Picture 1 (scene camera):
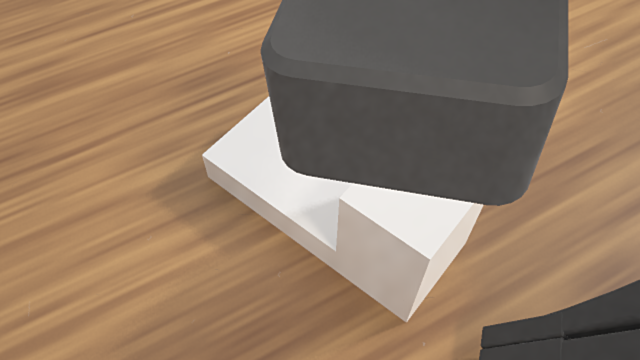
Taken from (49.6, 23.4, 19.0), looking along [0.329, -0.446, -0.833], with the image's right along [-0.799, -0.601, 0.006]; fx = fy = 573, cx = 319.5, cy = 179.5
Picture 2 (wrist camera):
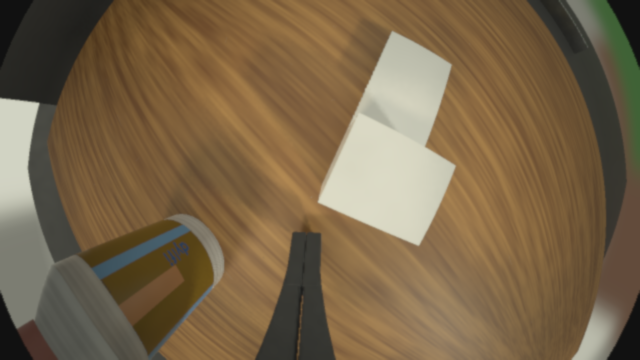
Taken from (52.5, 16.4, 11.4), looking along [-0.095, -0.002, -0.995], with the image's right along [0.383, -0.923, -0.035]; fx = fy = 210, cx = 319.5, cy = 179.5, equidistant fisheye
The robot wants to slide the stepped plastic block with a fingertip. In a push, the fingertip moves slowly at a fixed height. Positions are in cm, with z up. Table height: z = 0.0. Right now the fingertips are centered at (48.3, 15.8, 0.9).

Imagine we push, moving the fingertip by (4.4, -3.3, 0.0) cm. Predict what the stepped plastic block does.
It slides, and turns counterclockwise by about 25° (seen from above).

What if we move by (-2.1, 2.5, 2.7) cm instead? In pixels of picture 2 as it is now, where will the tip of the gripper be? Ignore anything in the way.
(234, 276)
